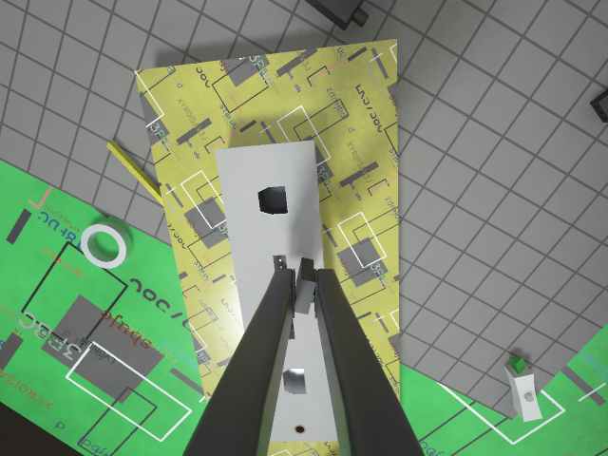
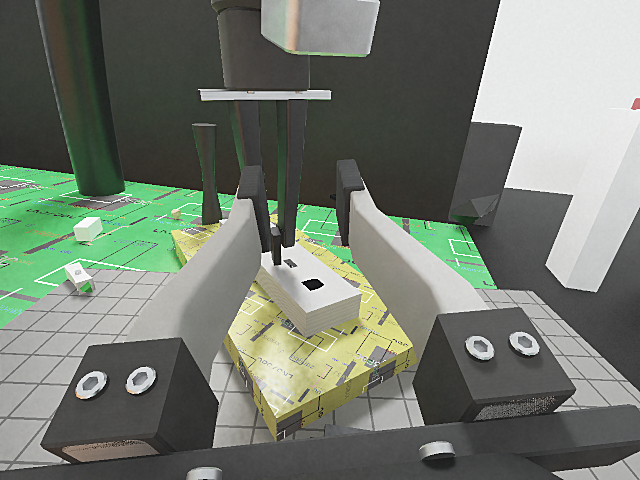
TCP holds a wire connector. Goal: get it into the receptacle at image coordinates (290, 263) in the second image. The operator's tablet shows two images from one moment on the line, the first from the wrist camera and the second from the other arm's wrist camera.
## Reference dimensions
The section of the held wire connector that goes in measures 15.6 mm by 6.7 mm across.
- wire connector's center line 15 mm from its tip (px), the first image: [304, 283]
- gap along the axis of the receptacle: 6 mm
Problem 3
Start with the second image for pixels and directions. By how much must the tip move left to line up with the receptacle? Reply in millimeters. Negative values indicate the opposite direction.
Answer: -13
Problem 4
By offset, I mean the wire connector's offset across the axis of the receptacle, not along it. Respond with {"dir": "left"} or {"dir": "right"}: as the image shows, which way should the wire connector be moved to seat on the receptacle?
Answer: {"dir": "right"}
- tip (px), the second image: [276, 261]
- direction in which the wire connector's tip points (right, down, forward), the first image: [0.01, -0.27, 0.96]
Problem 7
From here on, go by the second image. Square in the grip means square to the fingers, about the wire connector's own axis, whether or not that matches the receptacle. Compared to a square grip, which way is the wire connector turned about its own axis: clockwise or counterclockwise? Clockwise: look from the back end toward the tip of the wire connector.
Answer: clockwise
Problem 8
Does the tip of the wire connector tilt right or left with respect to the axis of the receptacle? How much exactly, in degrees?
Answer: 2.6 degrees right
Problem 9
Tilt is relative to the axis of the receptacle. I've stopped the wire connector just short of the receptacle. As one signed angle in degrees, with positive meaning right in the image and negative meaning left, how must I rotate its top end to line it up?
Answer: 2.6°
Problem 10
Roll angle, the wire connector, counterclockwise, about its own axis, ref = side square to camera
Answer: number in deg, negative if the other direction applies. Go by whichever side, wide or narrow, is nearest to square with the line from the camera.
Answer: 7.5
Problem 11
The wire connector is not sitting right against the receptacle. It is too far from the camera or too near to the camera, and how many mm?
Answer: Too near to the camera, by 7 mm.
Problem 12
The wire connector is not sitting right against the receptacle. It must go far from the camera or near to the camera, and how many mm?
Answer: Far from the camera, by 7 mm.
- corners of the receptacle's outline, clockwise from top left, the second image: [282, 260], [289, 258], [298, 266], [291, 268]
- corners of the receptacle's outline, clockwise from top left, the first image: [272, 255], [285, 254], [288, 280], [276, 281]
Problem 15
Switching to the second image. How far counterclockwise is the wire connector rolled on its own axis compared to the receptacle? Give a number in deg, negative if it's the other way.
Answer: -17.5
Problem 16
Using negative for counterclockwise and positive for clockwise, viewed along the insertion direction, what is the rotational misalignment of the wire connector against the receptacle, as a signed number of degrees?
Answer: +17.5°
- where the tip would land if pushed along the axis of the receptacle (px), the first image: [305, 266]
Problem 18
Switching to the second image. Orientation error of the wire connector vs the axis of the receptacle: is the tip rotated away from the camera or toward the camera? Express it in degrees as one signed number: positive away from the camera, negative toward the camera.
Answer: 1.6
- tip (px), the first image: [304, 271]
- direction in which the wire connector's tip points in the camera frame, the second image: [-0.02, 0.89, 0.45]
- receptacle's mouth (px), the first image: [280, 268]
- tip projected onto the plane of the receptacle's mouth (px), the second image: [276, 266]
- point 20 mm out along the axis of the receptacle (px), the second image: [290, 243]
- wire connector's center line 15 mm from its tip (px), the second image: [275, 246]
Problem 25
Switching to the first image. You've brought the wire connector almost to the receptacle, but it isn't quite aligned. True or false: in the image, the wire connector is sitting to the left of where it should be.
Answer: False
